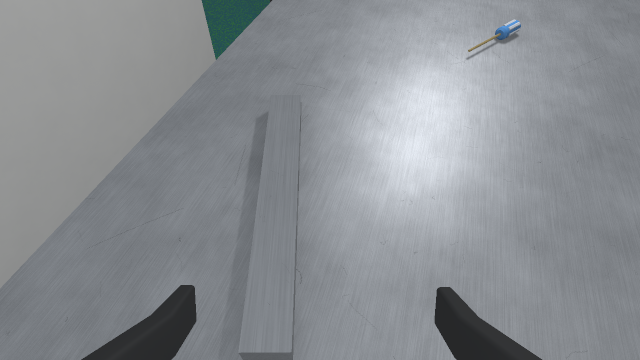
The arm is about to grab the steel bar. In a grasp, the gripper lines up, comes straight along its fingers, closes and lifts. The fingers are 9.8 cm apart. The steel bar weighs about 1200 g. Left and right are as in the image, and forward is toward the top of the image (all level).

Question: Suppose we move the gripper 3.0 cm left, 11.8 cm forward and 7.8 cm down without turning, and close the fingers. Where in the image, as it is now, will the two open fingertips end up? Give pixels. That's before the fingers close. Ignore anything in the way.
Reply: (217, 192) and (340, 193)

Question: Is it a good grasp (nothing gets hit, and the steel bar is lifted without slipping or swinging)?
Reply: No.

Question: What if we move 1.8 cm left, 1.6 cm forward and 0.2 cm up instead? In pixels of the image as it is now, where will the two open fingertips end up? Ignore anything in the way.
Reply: (161, 265) and (388, 267)

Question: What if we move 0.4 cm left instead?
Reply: (186, 304) and (425, 306)

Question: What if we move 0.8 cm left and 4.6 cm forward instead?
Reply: (199, 210) and (399, 212)

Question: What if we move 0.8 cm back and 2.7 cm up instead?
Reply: (168, 298) and (462, 300)

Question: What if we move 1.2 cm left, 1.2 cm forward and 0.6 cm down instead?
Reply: (177, 282) and (399, 283)

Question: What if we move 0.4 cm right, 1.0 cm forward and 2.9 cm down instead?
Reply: (224, 305) and (423, 306)

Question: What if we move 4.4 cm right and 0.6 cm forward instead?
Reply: (303, 289) and (535, 291)
